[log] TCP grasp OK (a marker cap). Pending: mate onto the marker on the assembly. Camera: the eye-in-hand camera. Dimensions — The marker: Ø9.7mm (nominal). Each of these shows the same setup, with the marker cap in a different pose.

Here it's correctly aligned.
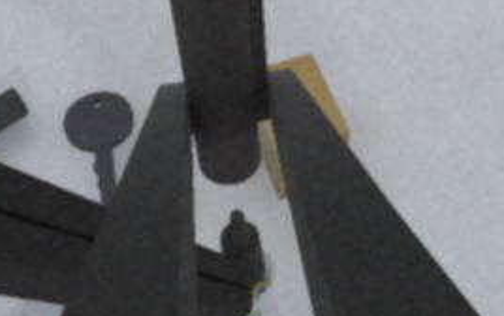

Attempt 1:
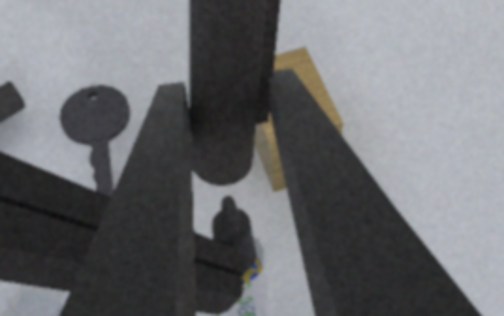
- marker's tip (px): x=227, y=201
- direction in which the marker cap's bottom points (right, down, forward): [-0.04, 0.68, 0.73]

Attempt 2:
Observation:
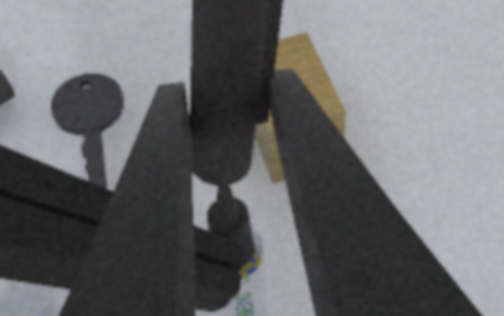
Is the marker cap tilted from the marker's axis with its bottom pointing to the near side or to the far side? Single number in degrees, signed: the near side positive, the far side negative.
0
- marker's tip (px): x=224, y=190
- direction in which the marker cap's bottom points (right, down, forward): [-0.06, 0.68, 0.73]

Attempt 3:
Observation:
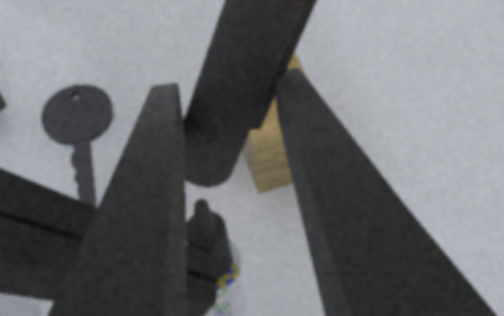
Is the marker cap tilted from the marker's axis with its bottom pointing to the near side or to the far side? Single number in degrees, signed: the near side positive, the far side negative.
1
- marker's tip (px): x=201, y=204
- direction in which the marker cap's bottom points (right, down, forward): [-0.26, 0.70, 0.66]

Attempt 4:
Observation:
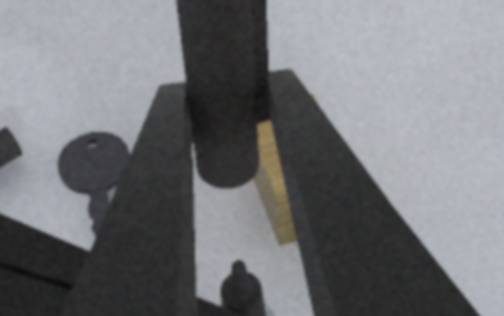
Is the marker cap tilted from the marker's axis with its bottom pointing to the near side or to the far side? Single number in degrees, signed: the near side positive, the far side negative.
3
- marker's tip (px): x=238, y=266
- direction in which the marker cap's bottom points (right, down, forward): [0.04, 0.74, 0.67]

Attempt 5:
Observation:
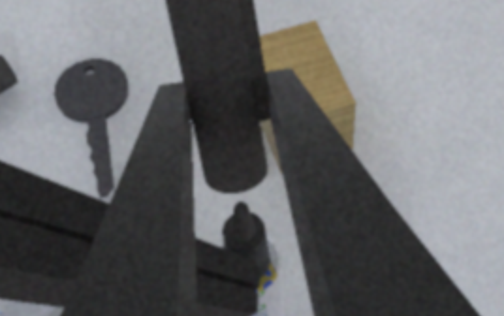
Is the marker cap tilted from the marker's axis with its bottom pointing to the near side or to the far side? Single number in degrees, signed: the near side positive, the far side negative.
22
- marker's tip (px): x=241, y=208
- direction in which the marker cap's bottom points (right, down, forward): [0.15, 0.86, 0.49]

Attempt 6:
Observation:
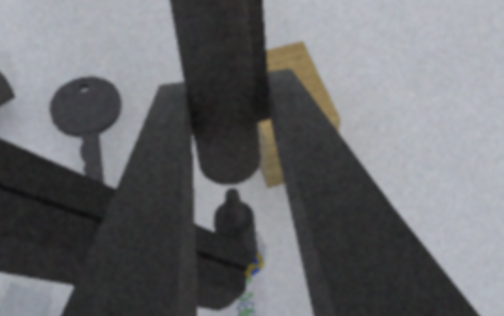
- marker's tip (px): x=232, y=193
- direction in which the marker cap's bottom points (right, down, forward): [0.06, 0.67, 0.74]

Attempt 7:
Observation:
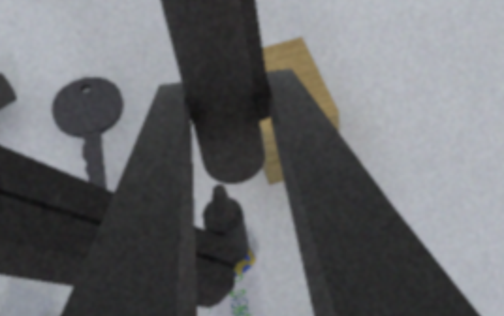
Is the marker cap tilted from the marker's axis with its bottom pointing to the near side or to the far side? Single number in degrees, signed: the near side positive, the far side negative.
-1
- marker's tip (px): x=219, y=190
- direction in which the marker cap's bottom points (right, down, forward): [0.11, 0.65, 0.75]
